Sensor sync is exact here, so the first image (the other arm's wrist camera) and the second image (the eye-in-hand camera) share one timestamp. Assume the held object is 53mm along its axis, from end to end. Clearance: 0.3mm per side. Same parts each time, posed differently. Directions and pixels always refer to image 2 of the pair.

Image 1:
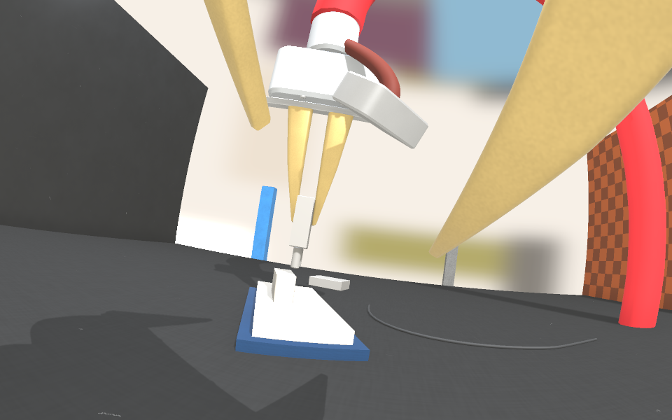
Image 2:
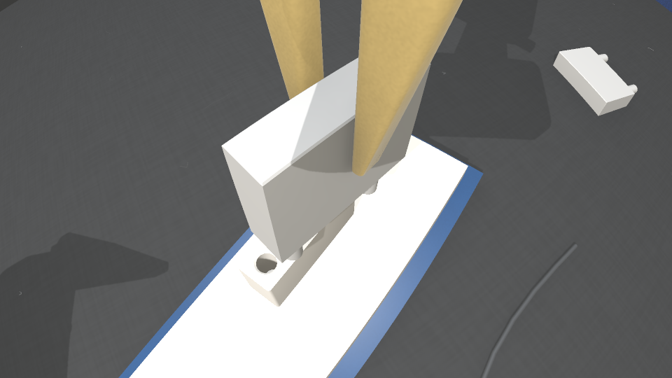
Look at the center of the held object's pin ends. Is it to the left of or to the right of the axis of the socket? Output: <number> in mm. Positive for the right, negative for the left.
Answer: 11
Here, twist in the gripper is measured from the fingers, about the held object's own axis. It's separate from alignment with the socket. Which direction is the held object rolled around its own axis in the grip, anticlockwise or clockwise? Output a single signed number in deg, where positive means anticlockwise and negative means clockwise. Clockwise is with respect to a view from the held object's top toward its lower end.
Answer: -3
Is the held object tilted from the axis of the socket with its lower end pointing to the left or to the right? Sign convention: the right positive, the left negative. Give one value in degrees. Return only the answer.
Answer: -2
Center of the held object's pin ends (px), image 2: [331, 218]
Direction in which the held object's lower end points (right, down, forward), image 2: [-0.03, 0.53, 0.85]

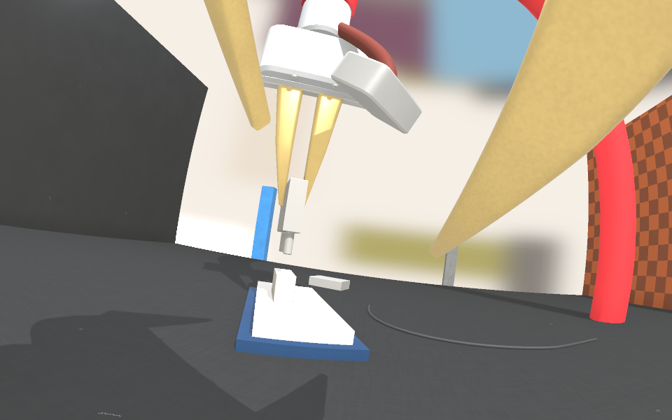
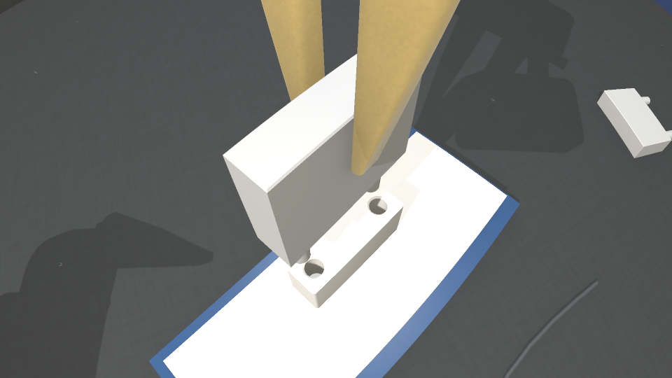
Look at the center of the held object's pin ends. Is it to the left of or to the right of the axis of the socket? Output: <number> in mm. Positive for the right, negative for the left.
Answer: -4
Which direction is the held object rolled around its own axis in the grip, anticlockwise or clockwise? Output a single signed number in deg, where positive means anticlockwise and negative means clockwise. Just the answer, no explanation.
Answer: 0
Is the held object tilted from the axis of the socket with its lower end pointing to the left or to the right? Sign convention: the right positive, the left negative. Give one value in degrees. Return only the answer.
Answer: 0
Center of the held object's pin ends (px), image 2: [336, 218]
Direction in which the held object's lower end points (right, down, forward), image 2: [0.01, 0.53, 0.85]
